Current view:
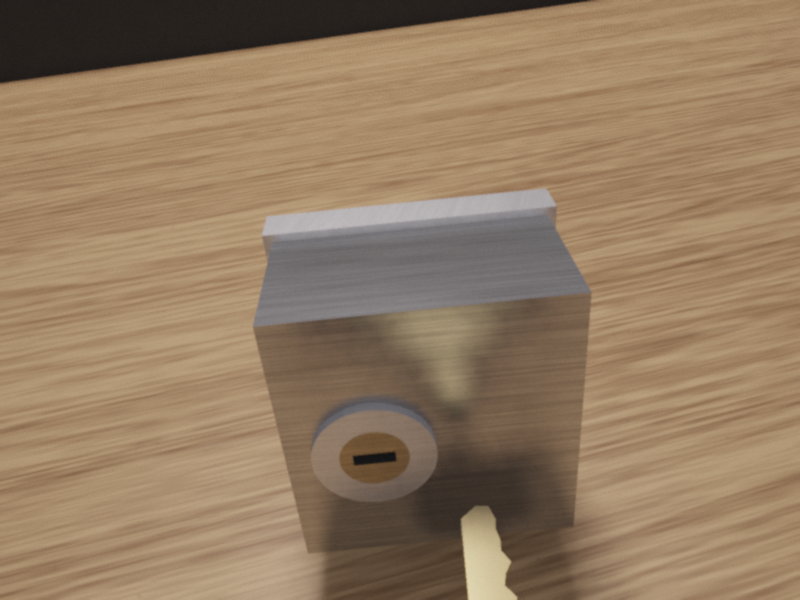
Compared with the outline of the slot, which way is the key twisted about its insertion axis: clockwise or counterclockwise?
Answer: It's twisted clockwise.
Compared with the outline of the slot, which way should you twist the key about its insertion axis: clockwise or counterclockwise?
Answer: Twist it counterclockwise.
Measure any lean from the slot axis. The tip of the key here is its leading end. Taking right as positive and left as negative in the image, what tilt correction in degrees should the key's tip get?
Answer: -3°
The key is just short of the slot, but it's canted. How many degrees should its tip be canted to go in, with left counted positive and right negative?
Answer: +3°
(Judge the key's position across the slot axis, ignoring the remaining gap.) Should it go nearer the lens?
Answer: Yes
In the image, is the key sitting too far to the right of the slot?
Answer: Yes
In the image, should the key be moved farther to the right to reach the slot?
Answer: No
